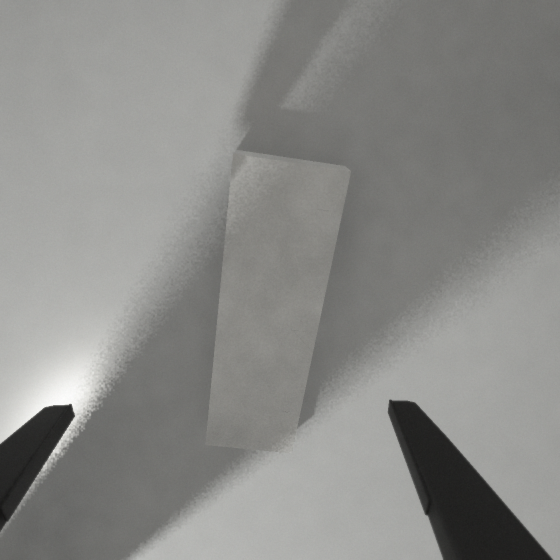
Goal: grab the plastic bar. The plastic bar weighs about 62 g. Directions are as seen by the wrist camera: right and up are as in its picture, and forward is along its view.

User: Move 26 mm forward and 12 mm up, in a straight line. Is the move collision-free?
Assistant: Yes.

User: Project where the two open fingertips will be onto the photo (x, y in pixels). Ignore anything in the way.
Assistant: (110, 353) and (367, 350)

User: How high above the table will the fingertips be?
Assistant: 33 mm

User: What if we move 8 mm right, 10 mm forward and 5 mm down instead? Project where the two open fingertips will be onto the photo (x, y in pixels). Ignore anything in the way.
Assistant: (113, 415) and (403, 411)

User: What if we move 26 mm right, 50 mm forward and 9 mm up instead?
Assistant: (197, 348) and (417, 345)
